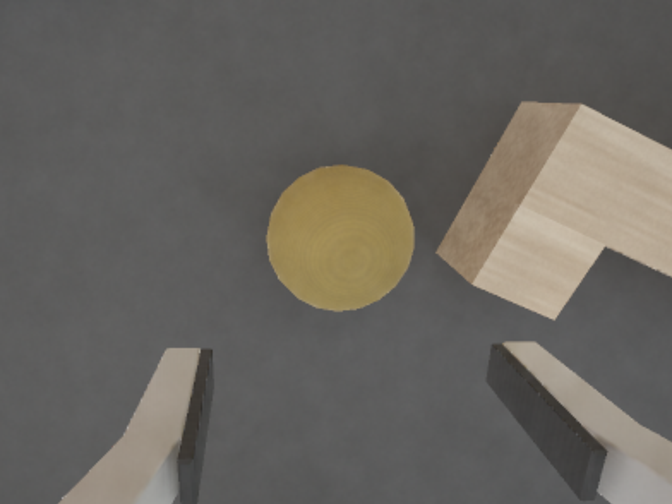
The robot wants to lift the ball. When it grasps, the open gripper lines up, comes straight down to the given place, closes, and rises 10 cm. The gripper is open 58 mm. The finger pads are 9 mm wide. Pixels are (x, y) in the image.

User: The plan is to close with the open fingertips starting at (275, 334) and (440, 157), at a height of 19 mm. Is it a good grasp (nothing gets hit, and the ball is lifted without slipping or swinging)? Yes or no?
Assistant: Yes
